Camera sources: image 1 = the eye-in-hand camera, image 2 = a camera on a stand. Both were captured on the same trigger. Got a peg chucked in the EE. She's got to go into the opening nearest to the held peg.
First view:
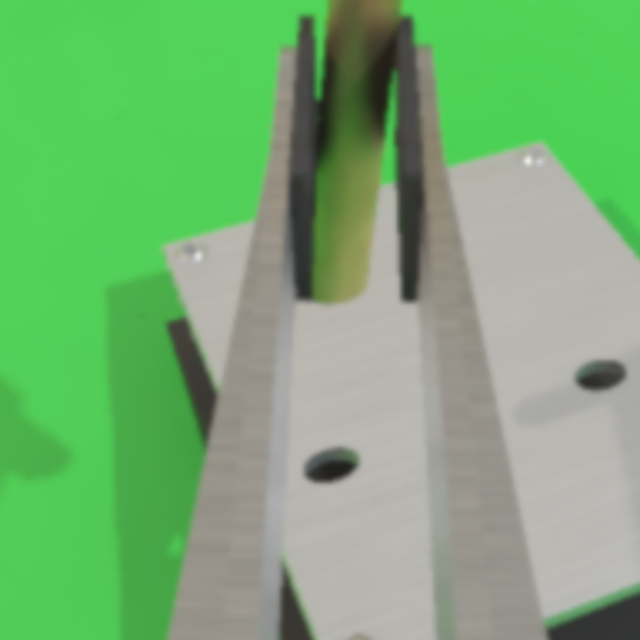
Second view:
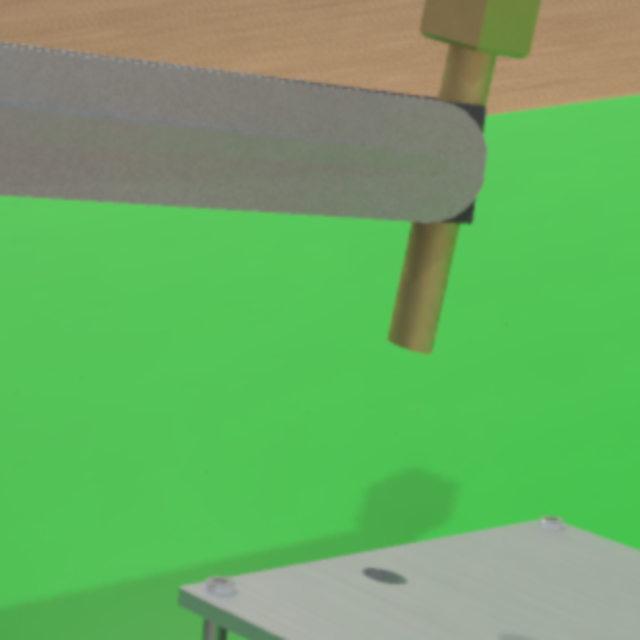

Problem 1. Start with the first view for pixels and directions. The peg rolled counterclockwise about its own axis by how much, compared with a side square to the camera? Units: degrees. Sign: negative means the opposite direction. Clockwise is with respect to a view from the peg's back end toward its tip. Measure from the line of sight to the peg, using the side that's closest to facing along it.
28

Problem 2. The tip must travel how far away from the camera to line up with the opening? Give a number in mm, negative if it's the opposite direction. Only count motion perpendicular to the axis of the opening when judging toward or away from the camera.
1

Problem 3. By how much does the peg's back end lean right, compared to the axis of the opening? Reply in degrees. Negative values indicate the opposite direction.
5

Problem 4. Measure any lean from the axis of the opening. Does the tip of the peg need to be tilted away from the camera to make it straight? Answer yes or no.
yes

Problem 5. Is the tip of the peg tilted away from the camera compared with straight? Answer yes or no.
no

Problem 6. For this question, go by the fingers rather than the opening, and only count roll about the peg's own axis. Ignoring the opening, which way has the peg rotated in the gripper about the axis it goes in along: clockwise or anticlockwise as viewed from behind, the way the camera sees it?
anticlockwise

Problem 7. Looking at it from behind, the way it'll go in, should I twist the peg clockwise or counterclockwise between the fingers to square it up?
clockwise
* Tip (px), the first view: (335, 287)
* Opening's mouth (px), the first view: (331, 465)
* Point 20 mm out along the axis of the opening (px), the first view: (330, 398)
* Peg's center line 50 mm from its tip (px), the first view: (362, 26)
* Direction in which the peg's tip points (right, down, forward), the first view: [-0.06, 0.81, 0.58]
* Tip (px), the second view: (409, 345)
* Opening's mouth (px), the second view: (384, 576)
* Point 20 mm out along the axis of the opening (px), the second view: (395, 484)
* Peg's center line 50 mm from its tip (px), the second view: (461, 104)
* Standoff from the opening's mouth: 50 mm
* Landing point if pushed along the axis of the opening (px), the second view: (382, 578)
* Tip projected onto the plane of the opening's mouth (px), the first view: (338, 469)
